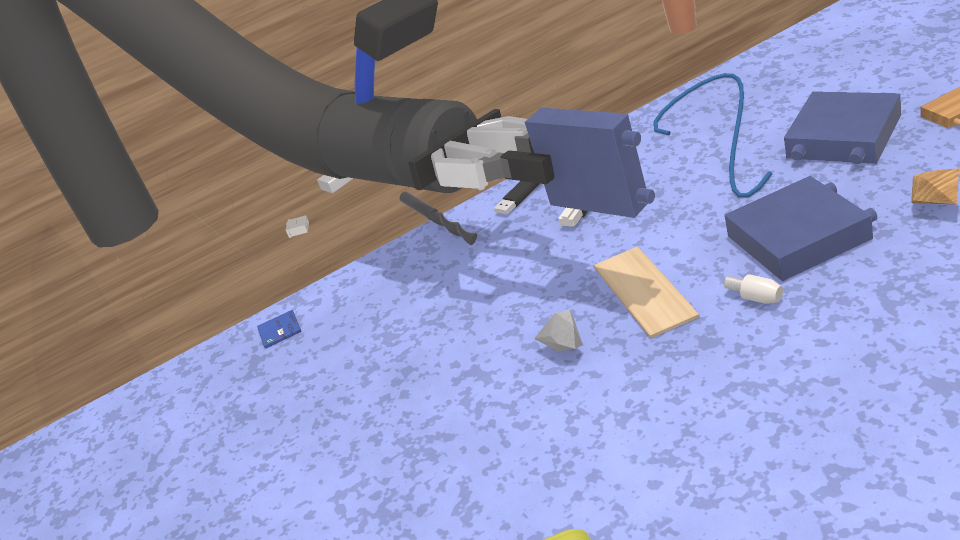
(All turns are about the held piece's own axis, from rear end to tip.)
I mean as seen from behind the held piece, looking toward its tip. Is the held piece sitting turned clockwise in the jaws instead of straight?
yes
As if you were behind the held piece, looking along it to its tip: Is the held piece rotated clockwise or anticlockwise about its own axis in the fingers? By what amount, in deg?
8° clockwise
